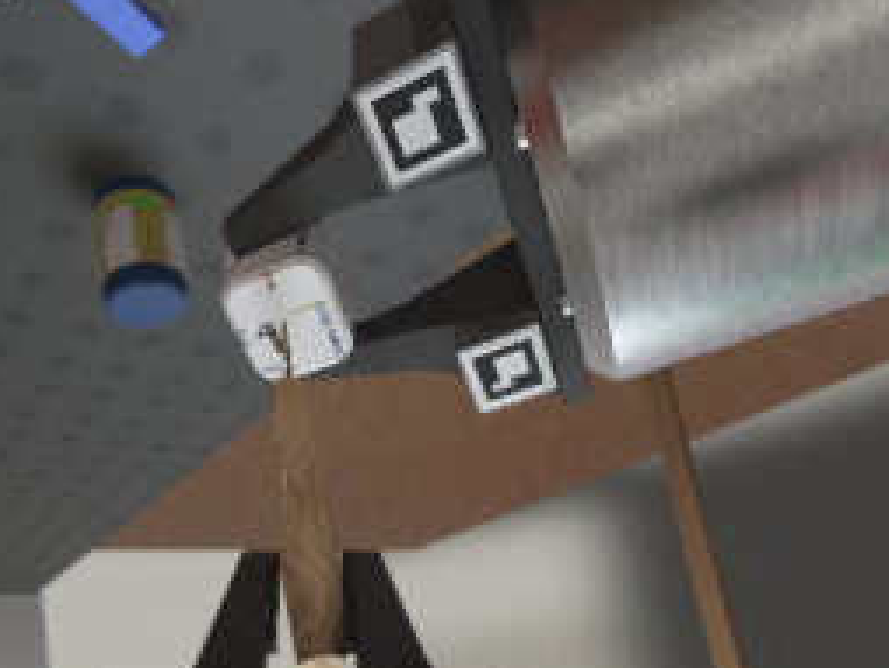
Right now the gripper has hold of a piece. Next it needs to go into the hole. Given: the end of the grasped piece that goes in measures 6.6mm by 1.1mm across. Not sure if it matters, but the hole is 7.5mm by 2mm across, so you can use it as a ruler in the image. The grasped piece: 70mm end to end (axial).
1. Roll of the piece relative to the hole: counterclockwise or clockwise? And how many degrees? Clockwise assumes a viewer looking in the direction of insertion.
Unclear from this view: somewhere between 27° clockwise and 3° counterclockwise. A closer look or another angle would help.
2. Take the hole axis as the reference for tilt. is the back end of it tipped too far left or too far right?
right
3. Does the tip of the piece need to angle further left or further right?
Further right
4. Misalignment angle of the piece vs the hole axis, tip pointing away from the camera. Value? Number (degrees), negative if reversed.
-18
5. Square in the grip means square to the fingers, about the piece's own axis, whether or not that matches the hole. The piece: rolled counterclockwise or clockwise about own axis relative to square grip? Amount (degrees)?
Can't tell exactly from this view: somewhere between 14° clockwise and 16° counterclockwise. A closer look or another angle would help.
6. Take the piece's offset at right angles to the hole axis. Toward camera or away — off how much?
3 mm toward the camera.
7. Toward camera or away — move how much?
3 mm away from the camera.
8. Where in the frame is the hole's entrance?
[275, 339]
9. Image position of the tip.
[284, 332]
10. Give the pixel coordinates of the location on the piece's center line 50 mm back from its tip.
[310, 559]
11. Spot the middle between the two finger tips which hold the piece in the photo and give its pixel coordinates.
[311, 557]
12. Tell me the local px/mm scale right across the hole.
4.9
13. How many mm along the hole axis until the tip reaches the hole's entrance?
1 mm
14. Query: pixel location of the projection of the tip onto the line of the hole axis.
[275, 343]
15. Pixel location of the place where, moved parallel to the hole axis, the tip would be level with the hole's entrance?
[284, 328]
